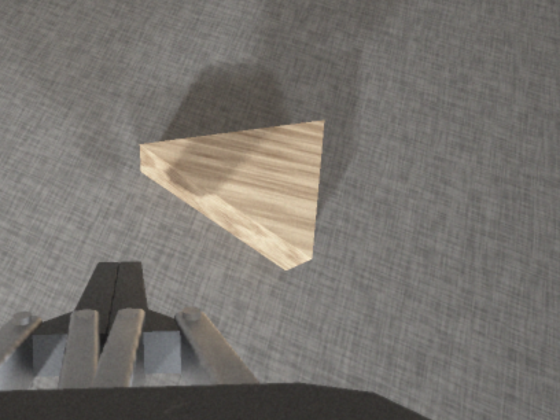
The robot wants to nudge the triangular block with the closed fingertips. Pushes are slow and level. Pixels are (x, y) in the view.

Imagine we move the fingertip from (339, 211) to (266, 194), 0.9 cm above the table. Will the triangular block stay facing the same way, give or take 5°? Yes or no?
Yes
